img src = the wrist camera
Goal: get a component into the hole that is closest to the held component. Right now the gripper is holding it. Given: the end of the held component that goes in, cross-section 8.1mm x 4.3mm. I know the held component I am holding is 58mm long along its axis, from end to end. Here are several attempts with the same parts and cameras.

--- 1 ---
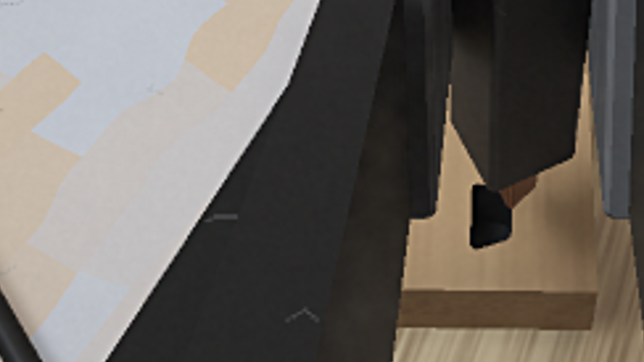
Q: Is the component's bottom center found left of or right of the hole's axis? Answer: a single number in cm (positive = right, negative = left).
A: +0.2
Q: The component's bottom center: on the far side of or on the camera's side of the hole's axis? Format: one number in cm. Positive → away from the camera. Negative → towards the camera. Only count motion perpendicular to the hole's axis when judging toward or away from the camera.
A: -0.1
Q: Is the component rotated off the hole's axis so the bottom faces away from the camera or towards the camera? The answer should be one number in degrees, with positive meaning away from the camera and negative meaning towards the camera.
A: -0.2
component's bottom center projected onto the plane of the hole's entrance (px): (507, 222)
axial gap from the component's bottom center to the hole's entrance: 1.1 cm

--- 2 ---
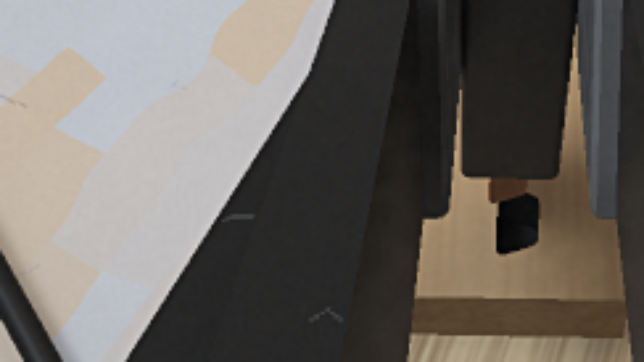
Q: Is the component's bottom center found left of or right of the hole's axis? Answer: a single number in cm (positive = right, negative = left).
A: -0.1
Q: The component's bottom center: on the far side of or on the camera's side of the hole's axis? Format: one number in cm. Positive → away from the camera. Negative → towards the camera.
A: +0.2
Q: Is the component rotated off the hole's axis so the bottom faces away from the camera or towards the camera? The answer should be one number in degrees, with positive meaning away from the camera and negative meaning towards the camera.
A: -0.8
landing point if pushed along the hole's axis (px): (508, 201)
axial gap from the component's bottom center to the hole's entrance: 0.7 cm

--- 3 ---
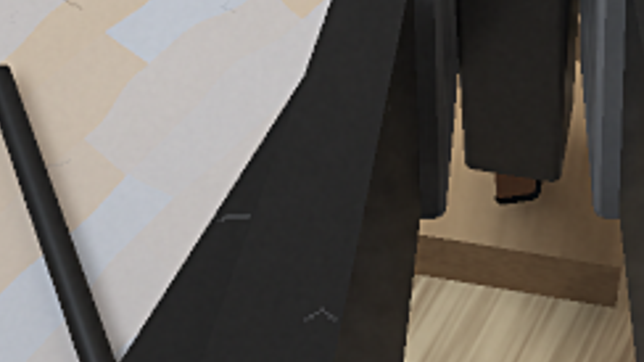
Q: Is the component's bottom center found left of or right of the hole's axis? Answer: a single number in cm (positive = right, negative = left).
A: 0.0
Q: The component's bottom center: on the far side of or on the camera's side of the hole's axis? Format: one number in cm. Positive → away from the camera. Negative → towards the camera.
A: 0.0
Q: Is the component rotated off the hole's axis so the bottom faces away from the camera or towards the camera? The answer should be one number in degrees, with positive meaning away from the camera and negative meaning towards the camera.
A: 0.0
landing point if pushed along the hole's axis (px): (520, 171)
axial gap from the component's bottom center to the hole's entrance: 0.1 cm

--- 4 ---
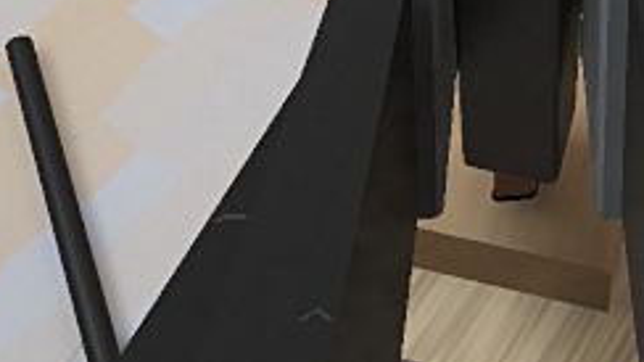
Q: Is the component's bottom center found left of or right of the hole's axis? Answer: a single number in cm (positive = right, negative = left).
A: 0.0
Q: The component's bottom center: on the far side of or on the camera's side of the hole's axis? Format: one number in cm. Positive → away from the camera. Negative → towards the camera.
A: 0.0
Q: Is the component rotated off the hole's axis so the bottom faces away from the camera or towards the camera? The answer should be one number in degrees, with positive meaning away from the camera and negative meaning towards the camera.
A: 0.0
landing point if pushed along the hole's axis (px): (520, 170)
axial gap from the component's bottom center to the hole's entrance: 0.0 cm

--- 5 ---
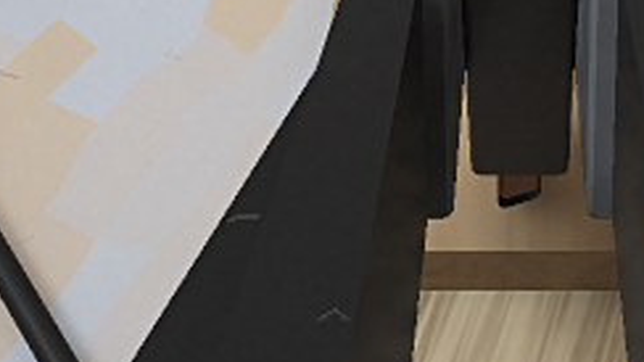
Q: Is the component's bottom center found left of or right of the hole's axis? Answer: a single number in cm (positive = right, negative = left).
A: 0.0
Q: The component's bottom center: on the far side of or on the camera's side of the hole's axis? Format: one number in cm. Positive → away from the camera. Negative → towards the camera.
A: 0.0
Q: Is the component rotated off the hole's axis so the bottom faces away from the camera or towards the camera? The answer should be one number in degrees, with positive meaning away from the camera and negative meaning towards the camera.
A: +0.4
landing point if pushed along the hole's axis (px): (519, 174)
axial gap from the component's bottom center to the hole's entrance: 0.2 cm

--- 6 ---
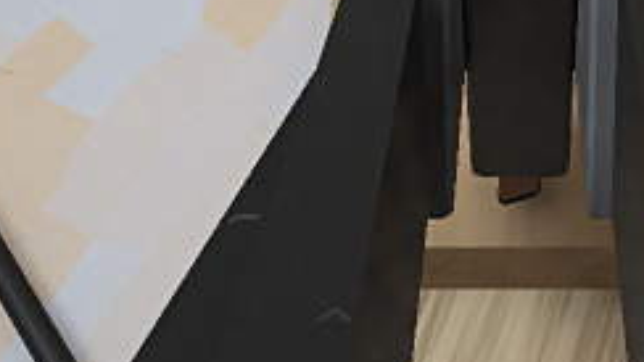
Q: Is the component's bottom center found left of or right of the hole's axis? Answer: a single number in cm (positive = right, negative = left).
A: 0.0
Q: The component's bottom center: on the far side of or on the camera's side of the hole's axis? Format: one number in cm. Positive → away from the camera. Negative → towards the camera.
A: 0.0
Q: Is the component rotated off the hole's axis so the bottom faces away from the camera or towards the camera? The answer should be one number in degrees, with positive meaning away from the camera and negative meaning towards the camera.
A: 0.0
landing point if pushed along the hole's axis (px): (519, 170)
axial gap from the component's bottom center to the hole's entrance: 0.0 cm

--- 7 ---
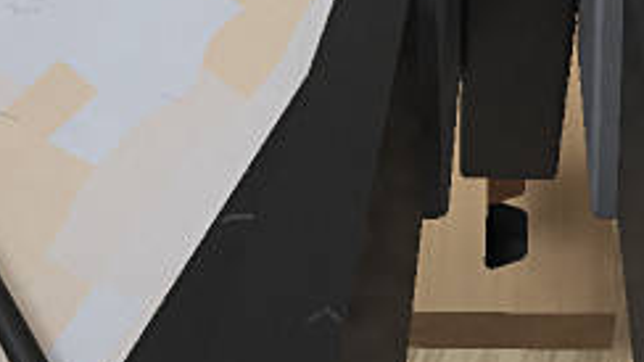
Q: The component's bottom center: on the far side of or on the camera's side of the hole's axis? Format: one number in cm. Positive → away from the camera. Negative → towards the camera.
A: +0.3
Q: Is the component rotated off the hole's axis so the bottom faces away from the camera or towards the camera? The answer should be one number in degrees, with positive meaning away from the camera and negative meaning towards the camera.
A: -1.0
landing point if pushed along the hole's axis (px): (506, 210)
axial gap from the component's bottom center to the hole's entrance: 0.9 cm

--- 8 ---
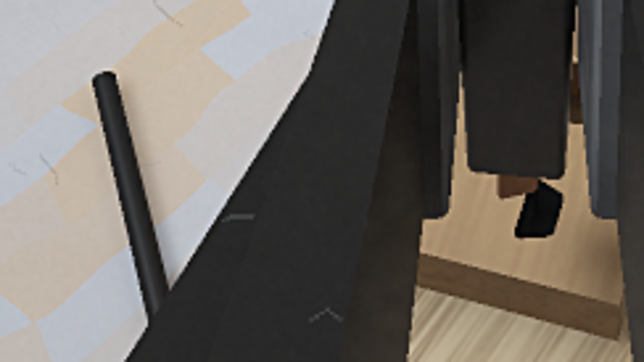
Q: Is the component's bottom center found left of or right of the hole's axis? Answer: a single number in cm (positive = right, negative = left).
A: -0.2
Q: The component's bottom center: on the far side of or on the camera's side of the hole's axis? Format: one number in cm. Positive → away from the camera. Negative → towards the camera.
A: -0.4
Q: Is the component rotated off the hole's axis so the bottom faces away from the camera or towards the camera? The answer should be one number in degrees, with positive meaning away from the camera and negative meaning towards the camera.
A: +0.9
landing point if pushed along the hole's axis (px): (525, 244)
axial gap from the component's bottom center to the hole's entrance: 1.8 cm
